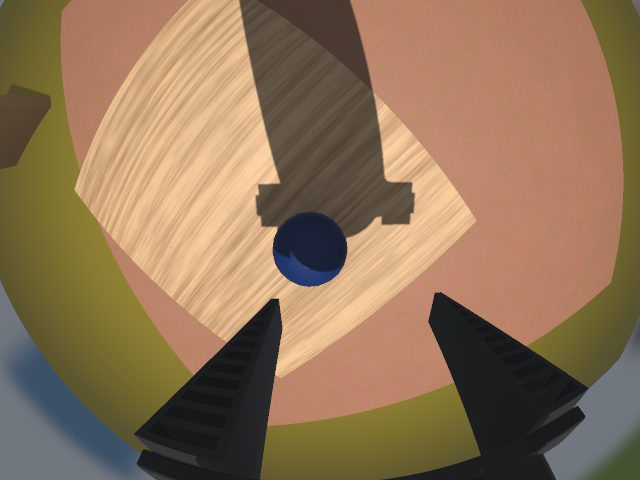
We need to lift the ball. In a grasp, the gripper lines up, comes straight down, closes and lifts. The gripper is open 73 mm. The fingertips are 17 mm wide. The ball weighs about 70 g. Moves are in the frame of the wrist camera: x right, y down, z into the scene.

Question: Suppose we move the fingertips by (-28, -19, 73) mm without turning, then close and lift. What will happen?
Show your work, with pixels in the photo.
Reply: Open fingertips: (259, 260) and (356, 259)
Their height above the table: 50 mm
Way in: clear.
The fingers overlap it by 10 mm from their tips.
They meet a corner or a slope.
That's too steep for friction to hold.
Answer: It slips out of the fingers as they lift.

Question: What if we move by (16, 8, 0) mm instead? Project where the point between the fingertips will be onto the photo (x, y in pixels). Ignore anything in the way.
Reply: (391, 327)

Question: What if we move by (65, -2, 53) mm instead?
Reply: (435, 285)

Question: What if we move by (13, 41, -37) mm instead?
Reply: (399, 430)

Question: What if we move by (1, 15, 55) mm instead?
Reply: (348, 310)

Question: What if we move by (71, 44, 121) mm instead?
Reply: (408, 317)

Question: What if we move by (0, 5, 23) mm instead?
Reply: (352, 309)

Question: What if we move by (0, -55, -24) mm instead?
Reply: (370, 181)

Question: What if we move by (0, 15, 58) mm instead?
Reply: (345, 310)
